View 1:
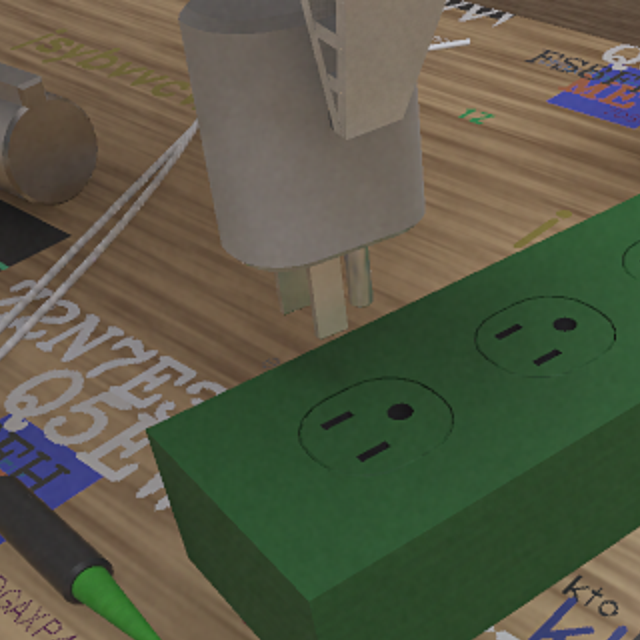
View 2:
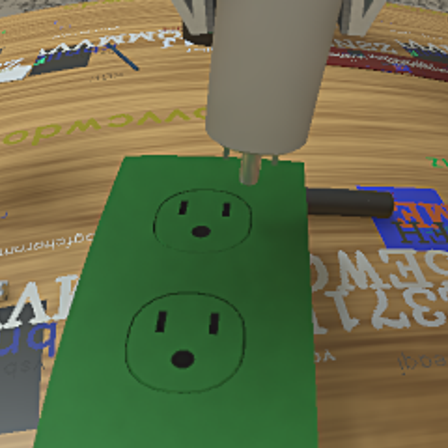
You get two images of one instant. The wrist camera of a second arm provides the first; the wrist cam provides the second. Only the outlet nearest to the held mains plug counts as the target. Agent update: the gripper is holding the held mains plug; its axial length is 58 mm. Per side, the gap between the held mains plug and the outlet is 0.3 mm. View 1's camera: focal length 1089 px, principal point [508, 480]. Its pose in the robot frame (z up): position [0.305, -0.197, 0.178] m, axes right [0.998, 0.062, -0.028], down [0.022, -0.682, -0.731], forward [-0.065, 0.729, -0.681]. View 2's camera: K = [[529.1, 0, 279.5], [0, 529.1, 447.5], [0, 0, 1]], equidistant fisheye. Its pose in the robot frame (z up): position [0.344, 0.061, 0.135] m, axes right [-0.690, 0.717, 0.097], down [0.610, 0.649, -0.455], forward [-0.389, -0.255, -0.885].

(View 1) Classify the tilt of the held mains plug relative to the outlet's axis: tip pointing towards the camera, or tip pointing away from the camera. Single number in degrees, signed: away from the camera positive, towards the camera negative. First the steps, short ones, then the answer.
If it were straight, the held mains plug would be seen about 57° from end-on
It's seen about 62° from end-on
Its back end leans 62 - 57 = 5° away from the camera, so its tip points towards the camera
So: -5

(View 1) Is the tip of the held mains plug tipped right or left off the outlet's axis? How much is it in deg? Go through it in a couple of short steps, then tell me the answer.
Tip at [336, 312]
50 mm back along its center line: [303, 46]
If it were straight, that would be at [294, 55]
The difference has a component of 9.4 px right
At about 6.14 px/mm, that's 9.4 / 6.14 = 1.5 mm
Its back end leans asin(1.5 / 50) = 2° that way, so its tip points left
So: Left, 2°

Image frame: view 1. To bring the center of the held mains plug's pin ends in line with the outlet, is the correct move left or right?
Right

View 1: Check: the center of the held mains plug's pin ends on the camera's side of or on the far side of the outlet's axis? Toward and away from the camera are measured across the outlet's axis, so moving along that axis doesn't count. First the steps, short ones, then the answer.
View 1: tip at [336, 312], outlet at [376, 424]
View 2: tip at [249, 167], outlet at [203, 218]
Let g be the gap along the axis, d the offset away from view 1's camera, and s the offset to the right in view 1
s ≈ -4.4 mm
In view 1 it looks 22.5 mm out along the axis: 0.77 g + 0.64 d + 0.01 s = 22.5
In view 2 it looks 13.6 mm out along the axis: 0.79 g - 0.36 d - 0.5 s = 13.6
Solving: g = 19.7 mm, d = 11.5 mm
So: Far side

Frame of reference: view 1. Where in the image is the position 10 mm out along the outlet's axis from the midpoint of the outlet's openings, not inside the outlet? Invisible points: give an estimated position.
[370, 384]

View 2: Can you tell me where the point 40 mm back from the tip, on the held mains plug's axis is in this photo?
[272, 29]

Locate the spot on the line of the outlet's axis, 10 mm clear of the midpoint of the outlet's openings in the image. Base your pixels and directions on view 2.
[202, 191]

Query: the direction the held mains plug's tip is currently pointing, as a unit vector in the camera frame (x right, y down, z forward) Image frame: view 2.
[-0.16, 0.39, 0.91]

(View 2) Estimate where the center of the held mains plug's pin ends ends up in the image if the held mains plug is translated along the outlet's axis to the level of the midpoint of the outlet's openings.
[245, 224]

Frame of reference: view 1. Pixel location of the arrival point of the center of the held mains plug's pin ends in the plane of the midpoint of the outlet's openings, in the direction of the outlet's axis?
[349, 392]

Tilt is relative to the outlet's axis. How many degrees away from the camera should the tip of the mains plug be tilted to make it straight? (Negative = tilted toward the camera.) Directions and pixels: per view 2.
-4°

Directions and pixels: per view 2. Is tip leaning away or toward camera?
away
